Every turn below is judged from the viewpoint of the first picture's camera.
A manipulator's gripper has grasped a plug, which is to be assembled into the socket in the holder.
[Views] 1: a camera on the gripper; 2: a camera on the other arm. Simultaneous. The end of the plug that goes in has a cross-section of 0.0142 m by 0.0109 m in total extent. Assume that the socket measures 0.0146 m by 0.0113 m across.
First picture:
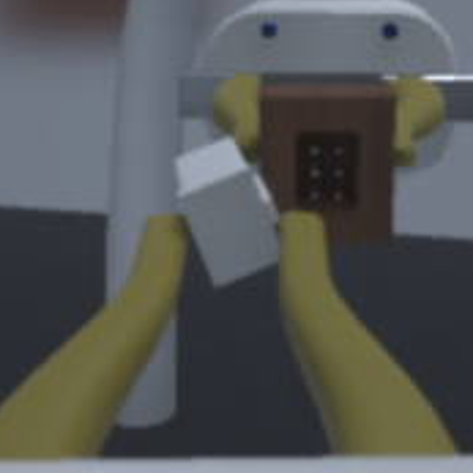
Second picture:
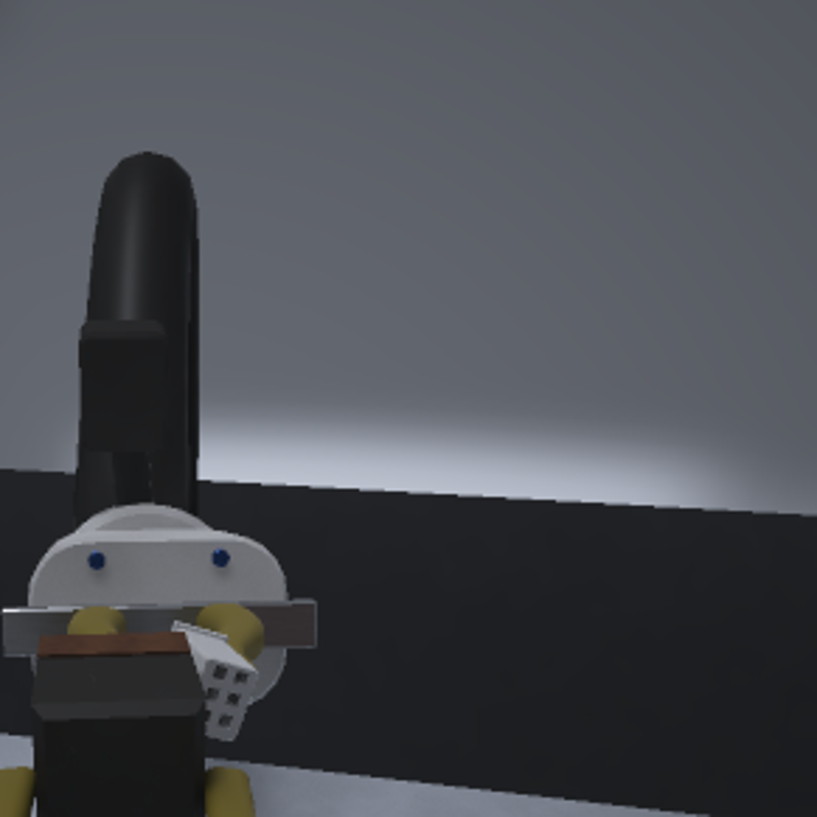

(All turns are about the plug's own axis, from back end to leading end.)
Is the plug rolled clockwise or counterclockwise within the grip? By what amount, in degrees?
Counterclockwise, 20°
